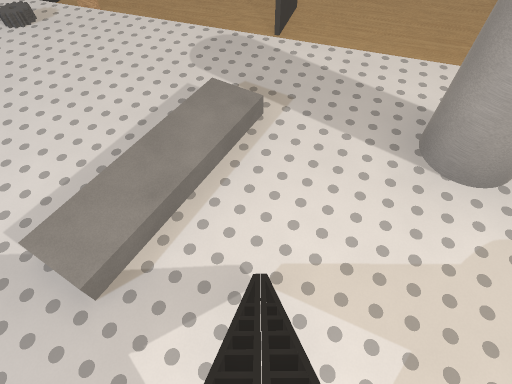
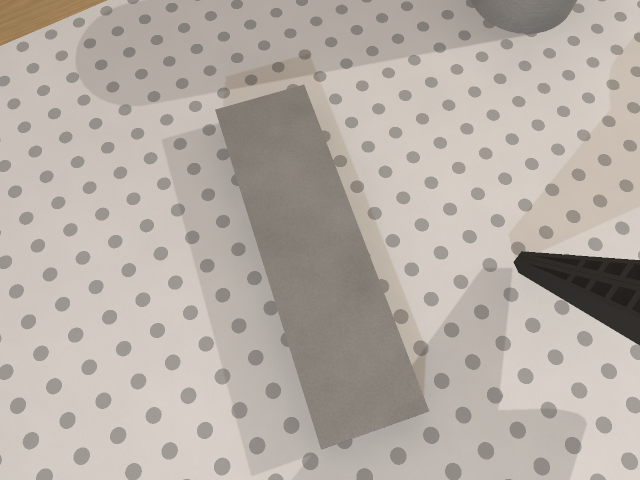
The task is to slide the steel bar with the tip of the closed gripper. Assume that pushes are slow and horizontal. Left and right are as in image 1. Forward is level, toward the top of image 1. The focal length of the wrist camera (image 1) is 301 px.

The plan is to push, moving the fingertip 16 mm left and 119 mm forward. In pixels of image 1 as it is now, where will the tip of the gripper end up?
(236, 115)

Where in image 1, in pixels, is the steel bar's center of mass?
(166, 164)

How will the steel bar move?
It slides, and turns counterclockwise by about 10° (seen from above).

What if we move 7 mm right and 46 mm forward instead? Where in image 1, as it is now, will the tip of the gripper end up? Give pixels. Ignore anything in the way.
(271, 199)
